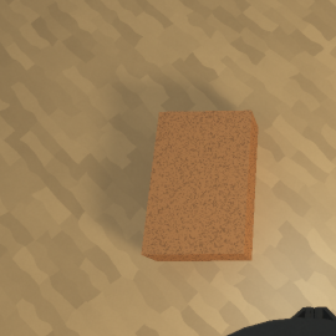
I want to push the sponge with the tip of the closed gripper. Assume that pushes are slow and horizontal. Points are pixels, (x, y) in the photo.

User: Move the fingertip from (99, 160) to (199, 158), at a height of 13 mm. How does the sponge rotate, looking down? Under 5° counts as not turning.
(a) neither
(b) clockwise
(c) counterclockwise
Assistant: b
